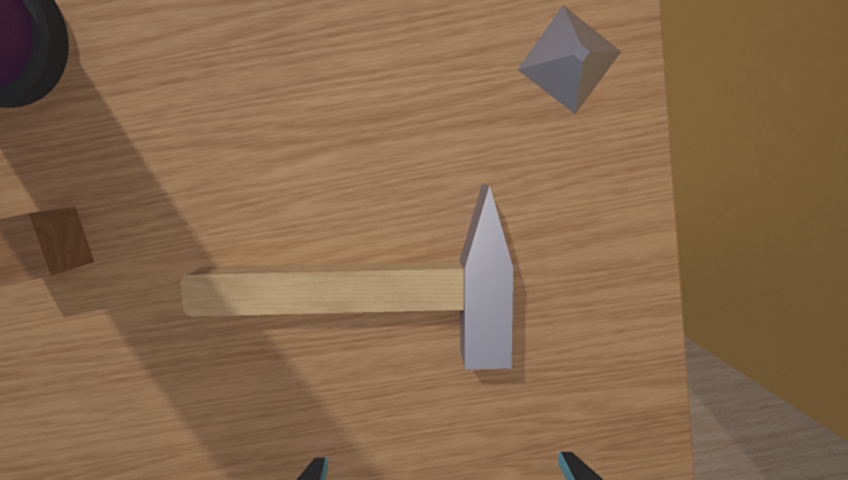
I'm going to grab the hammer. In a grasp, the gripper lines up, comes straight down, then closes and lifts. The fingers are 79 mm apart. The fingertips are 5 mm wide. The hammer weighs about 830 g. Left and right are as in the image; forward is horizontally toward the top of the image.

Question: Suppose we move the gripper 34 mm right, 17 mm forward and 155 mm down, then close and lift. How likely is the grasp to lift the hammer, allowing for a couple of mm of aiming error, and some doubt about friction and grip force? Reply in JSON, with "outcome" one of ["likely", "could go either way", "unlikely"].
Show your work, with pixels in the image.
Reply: Open fingertips: (419, 289) and (537, 287)
Their height above the table: 27 mm
Way in: clear.
The fingers overlap it by 5 mm from their tips.
Width at the pads: 31 mm
Once gripped, the pads press on it head-on.
Weight: about 830 g
Center of mass: (470, 291), 13 mm horizontally from the middle of where it's gripped
The pads can hold that.
Answer: {"outcome": "likely"}

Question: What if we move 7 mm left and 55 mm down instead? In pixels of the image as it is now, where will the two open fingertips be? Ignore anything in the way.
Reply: (333, 386) and (505, 382)

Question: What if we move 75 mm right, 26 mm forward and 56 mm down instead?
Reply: (512, 329) and (684, 326)

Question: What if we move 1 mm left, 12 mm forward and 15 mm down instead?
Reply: (330, 406) and (543, 402)

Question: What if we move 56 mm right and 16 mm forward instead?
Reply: (493, 416) and (723, 411)

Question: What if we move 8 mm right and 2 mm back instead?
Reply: (350, 467) and (579, 461)

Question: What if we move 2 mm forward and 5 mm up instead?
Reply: (324, 468) and (563, 462)
